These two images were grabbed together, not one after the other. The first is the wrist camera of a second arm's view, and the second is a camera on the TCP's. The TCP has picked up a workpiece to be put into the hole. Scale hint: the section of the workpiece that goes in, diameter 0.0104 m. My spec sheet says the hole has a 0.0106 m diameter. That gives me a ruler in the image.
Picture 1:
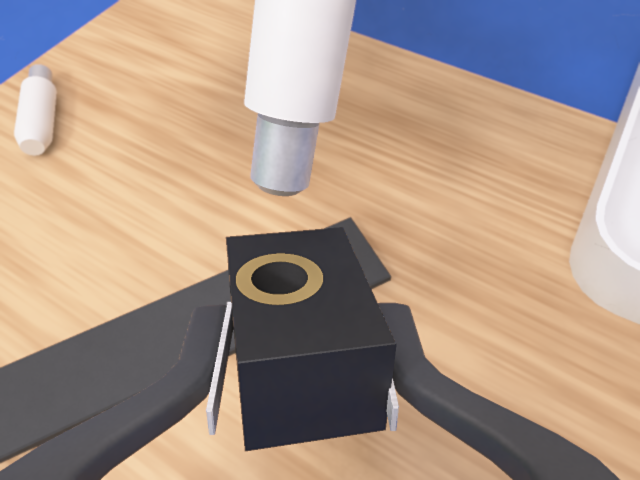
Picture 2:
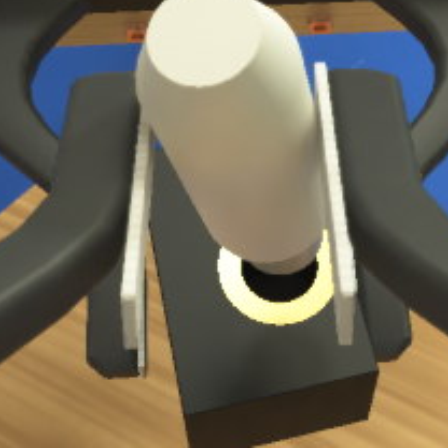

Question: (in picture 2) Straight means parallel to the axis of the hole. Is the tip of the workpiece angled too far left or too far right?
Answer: Too far right
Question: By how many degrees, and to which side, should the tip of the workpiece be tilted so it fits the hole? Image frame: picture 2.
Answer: 8° to the left
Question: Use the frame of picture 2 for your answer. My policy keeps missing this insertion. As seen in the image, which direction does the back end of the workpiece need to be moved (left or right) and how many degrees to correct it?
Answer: Right, 8 degrees
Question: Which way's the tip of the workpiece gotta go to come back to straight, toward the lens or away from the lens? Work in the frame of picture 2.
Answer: Toward
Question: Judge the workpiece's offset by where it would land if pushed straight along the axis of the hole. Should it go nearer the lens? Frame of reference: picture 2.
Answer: No
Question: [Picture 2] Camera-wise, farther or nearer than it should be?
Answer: Nearer
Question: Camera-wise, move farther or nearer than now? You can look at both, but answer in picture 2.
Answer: Farther
